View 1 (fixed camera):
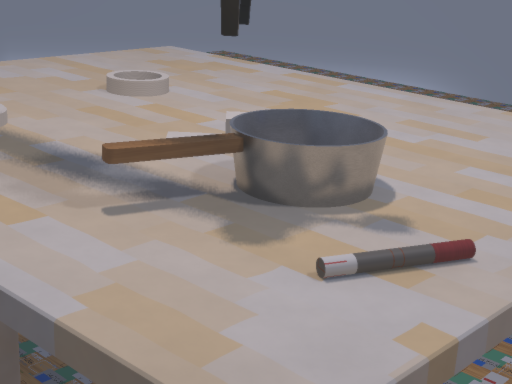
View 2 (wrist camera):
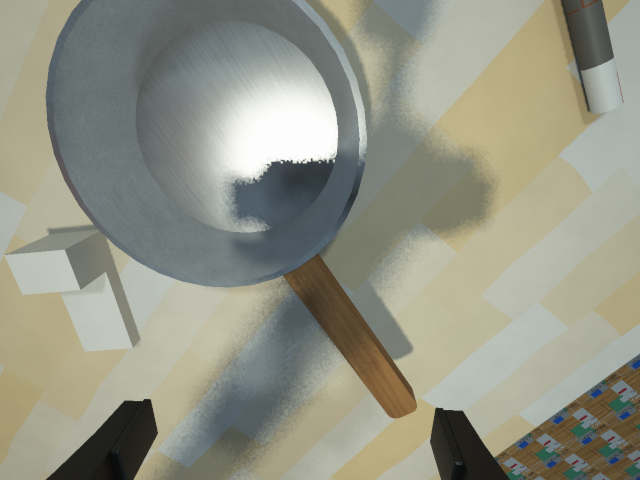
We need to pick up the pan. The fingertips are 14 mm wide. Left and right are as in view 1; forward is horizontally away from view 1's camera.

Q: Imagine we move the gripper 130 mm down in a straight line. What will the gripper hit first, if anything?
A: The pan
